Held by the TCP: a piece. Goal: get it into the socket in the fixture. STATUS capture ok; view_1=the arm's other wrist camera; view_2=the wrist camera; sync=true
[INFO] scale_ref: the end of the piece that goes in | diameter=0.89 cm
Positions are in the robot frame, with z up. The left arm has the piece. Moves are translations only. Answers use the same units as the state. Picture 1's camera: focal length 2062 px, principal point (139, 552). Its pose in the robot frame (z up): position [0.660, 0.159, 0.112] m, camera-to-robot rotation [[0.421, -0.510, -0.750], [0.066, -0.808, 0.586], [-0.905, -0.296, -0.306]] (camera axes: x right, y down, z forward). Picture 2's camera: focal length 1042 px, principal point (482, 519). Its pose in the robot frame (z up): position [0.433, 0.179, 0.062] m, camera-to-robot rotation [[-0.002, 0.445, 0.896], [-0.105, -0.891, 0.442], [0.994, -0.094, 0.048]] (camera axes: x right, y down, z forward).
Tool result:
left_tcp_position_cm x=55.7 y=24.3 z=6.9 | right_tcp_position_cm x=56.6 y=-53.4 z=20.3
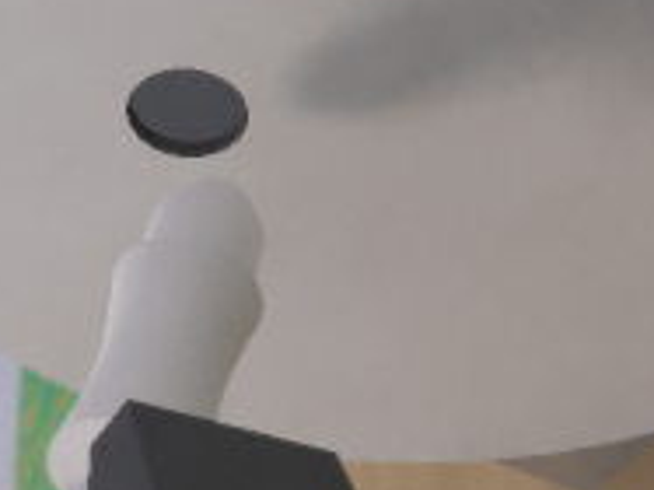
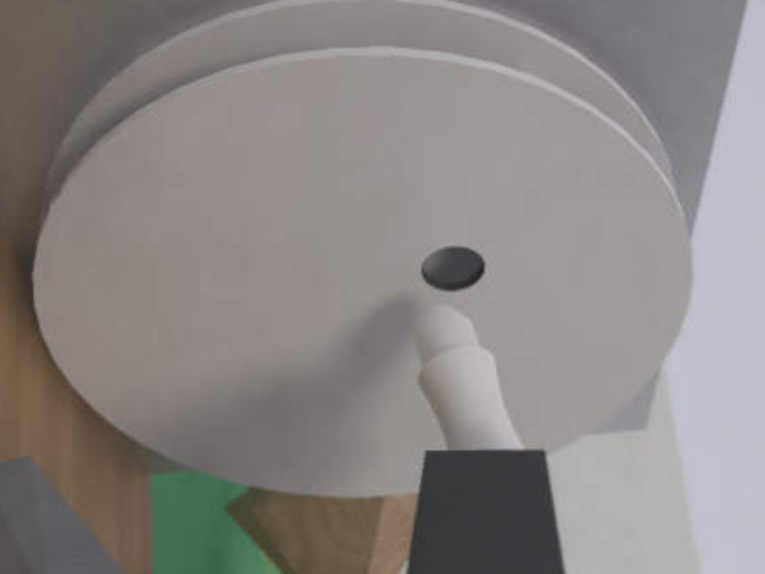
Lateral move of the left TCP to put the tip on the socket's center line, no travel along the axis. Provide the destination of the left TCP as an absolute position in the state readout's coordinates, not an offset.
x=55.7 y=24.3 z=7.2
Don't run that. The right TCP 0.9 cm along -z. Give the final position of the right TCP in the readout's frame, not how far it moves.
x=56.6 y=-53.4 z=19.4
